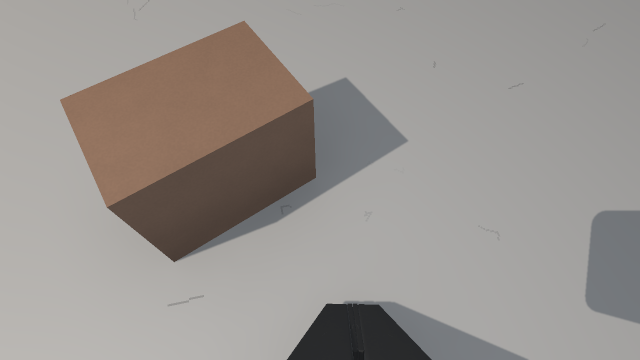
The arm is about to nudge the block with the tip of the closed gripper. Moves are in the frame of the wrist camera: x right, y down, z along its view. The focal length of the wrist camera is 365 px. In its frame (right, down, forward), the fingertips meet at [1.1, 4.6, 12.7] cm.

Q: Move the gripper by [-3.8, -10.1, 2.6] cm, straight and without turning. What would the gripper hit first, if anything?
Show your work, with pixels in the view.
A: Path of the gripper's tip: [352, 311] to [256, 48]
Height above the table: 0.6 cm to 3.2 cm
After 5.2 cm, a finger hits the block at [279, 169].
Answer: The block
